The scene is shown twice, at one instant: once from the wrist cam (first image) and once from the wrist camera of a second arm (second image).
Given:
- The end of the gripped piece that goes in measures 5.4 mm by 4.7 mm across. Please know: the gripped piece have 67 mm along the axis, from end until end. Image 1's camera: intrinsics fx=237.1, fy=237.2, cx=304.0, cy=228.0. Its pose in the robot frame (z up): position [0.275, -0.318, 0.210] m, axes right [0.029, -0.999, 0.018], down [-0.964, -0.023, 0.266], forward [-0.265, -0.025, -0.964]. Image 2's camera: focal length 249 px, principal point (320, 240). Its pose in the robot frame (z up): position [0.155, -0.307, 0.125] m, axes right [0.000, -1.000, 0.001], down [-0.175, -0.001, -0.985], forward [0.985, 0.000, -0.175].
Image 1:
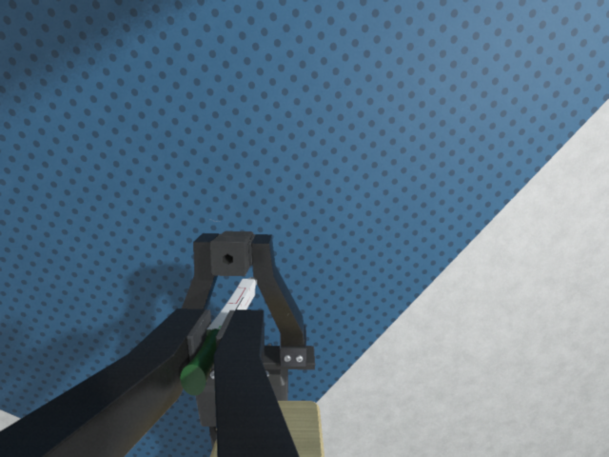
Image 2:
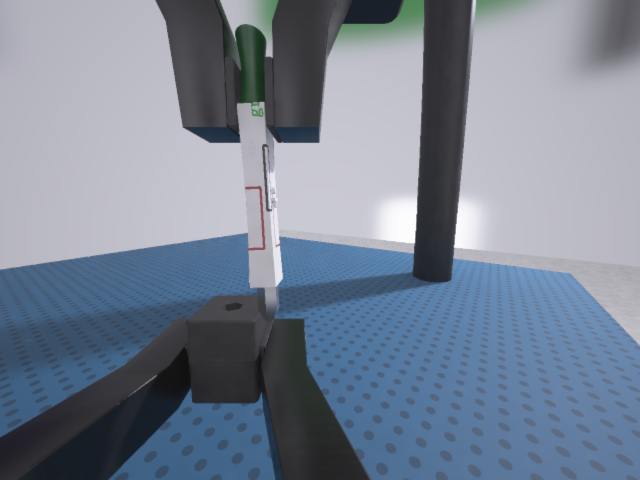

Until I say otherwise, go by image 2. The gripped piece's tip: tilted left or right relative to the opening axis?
Right
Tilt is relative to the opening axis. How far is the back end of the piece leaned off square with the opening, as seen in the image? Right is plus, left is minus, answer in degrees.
-2°
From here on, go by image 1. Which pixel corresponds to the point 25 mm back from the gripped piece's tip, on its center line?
(239, 302)
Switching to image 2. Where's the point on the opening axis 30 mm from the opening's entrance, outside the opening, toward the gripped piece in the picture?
(227, 205)
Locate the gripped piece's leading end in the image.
(269, 319)
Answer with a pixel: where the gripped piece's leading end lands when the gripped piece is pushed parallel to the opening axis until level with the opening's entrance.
(269, 323)
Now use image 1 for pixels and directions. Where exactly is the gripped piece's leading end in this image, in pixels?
(253, 279)
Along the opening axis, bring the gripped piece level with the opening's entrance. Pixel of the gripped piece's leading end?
(253, 278)
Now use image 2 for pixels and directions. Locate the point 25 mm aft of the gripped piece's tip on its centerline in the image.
(263, 221)
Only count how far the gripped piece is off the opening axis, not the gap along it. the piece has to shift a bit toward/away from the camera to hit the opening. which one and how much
away, 14.2 mm
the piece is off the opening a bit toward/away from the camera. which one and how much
toward, 14.2 mm
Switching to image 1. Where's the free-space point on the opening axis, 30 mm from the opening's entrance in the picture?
(206, 285)
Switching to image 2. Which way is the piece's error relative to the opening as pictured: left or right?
Right
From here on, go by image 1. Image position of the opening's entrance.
(227, 259)
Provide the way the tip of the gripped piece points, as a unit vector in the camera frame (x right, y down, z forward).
[0.03, -0.19, 0.98]
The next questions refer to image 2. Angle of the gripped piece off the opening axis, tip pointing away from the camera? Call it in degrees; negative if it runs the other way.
-3
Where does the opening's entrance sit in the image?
(232, 306)
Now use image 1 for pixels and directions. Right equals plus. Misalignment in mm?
13.0 mm
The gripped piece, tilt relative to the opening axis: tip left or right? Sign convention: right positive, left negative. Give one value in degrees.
2
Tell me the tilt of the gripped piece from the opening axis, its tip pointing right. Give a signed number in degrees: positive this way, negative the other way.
2
